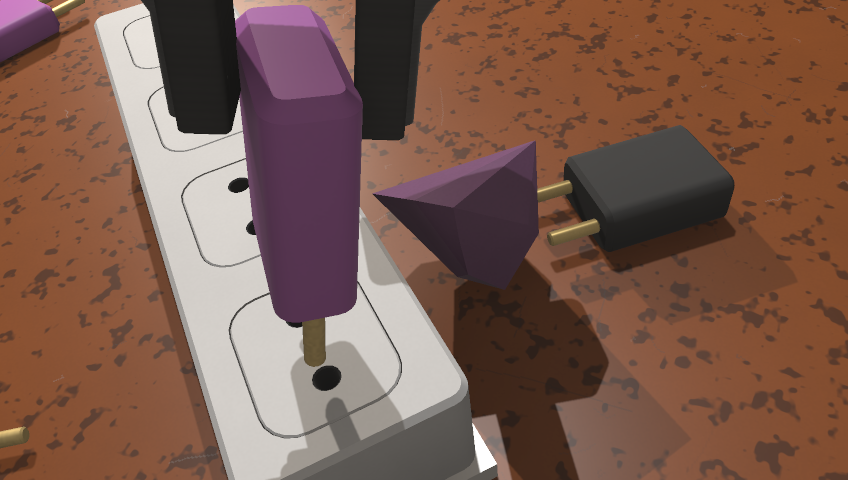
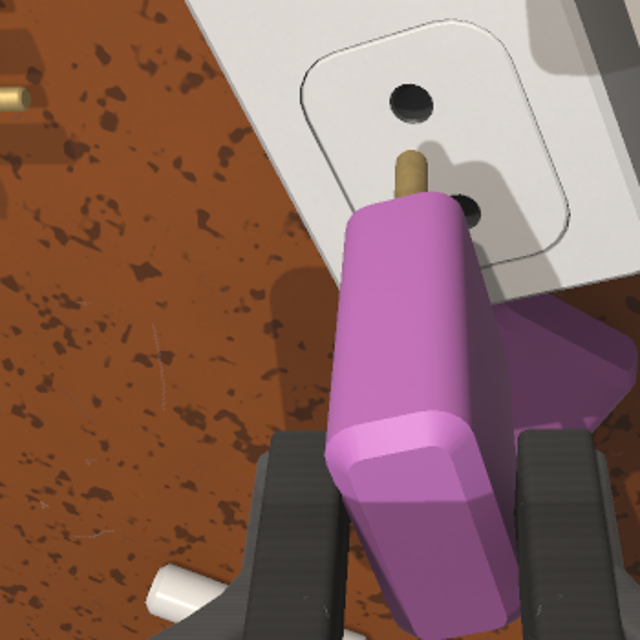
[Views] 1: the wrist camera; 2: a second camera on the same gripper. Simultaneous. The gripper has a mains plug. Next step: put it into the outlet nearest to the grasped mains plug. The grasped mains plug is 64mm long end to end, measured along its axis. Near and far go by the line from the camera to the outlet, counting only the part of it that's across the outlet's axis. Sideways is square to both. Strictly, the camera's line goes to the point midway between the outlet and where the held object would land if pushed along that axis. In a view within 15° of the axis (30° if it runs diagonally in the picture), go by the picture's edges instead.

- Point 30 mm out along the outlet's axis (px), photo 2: (393, 281)
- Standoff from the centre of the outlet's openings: 12 mm
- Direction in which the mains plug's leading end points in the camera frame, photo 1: [-0.09, 0.72, 0.69]
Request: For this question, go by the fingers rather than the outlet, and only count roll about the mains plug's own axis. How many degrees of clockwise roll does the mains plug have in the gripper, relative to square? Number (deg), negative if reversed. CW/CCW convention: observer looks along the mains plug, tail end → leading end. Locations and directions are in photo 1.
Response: -15
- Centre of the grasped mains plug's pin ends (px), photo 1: (305, 323)
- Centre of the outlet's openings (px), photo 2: (436, 159)
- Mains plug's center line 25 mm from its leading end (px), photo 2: (430, 324)
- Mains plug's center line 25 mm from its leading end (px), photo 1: (301, 237)
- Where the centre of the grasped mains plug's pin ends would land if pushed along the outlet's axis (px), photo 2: (444, 175)
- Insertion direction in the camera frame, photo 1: [0.10, 0.68, 0.73]
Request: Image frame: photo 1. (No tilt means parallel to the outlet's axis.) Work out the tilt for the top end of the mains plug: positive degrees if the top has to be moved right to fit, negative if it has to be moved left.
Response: -11°
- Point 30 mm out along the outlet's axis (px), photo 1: (278, 257)
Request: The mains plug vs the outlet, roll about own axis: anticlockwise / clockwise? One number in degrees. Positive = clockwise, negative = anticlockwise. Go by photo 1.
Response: 7
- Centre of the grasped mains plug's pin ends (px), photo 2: (429, 220)
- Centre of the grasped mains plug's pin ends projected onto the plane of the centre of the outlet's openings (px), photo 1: (317, 355)
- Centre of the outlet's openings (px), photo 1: (312, 346)
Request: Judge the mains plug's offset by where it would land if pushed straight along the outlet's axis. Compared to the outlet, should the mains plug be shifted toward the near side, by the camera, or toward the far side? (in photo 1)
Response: Toward the far side, 3 mm.
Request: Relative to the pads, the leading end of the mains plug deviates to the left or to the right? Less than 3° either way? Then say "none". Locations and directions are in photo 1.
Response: none
